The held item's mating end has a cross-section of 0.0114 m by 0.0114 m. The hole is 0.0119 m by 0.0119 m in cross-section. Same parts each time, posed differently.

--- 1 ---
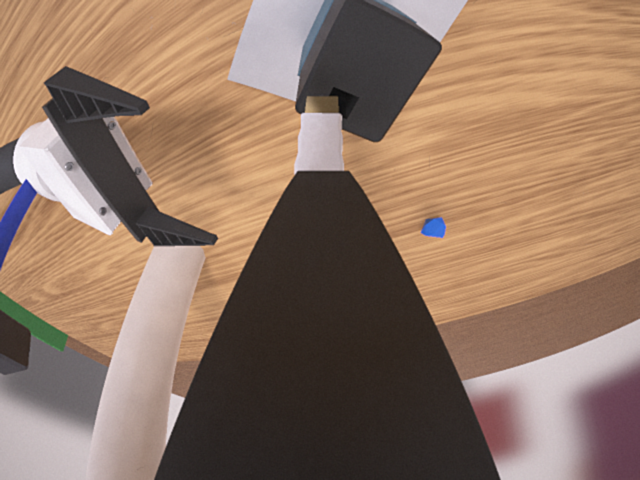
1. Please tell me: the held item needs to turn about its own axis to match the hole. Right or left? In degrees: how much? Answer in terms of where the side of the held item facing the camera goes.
right, 23°
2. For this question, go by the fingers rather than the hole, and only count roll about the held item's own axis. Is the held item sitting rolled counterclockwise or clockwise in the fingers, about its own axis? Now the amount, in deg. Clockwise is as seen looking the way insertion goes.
0°
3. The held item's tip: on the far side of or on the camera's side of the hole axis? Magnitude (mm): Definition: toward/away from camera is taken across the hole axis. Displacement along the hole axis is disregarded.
camera's side, 4.0 mm

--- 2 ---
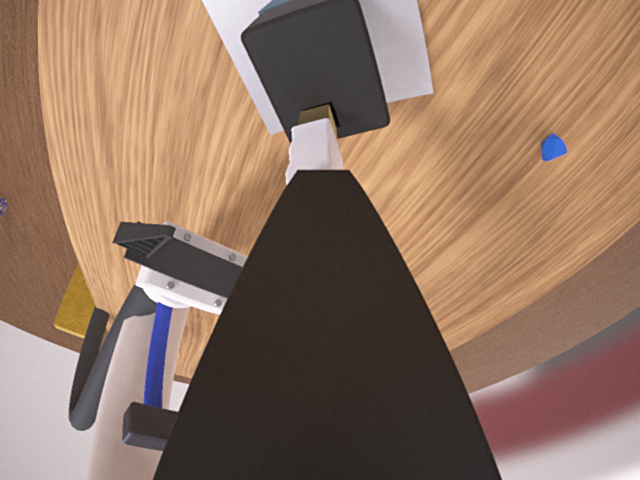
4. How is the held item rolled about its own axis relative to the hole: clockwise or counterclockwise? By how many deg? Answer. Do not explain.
clockwise, 2°
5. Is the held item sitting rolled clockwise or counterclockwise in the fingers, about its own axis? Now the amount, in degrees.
counterclockwise, 17°
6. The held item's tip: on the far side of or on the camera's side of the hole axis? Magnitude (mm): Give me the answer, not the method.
far side, 0.3 mm

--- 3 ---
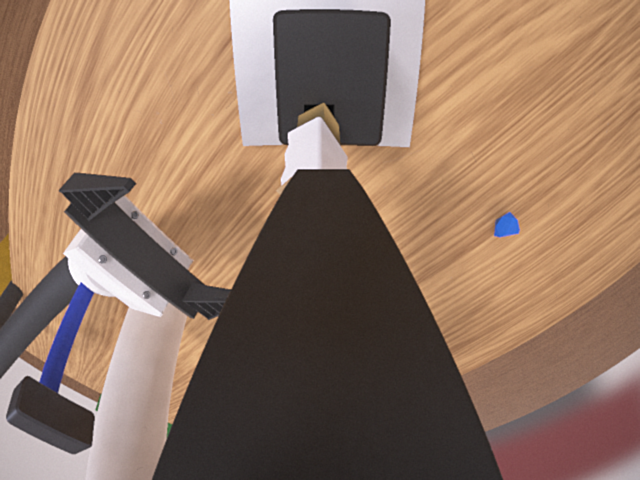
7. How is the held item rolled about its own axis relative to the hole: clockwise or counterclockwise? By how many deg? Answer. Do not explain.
counterclockwise, 31°
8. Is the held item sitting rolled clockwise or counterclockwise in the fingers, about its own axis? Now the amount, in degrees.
counterclockwise, 31°
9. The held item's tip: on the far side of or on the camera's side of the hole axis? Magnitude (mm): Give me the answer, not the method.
far side, 0.1 mm

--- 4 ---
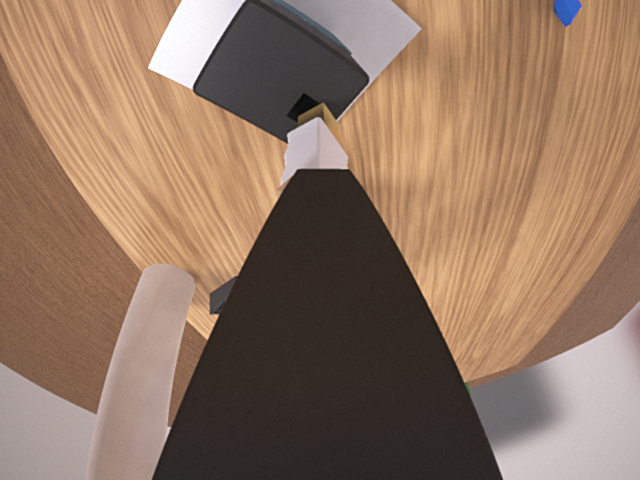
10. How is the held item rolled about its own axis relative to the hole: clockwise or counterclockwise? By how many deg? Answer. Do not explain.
clockwise, 20°
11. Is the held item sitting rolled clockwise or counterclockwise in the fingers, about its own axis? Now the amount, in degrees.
counterclockwise, 32°
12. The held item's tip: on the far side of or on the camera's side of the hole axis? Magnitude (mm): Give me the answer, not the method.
far side, 3.8 mm
